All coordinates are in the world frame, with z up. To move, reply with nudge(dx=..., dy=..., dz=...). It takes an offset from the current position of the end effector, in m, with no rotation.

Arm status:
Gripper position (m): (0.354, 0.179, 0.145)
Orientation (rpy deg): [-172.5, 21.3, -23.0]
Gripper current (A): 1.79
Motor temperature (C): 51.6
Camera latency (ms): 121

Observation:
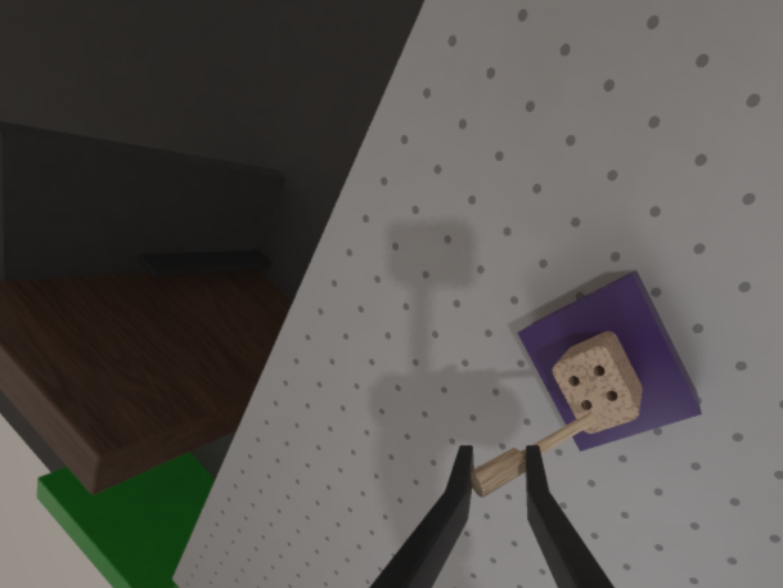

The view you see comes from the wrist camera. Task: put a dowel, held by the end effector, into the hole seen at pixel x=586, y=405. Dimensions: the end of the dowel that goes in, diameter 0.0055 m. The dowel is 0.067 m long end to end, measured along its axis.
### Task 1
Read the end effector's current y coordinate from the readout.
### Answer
0.179 m

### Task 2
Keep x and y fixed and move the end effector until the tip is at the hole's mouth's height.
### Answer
nudge(dx=0.000, dy=0.000, dz=-0.011)

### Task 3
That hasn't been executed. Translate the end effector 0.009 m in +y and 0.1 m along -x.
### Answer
nudge(dx=-0.100, dy=0.009, dz=0.000)
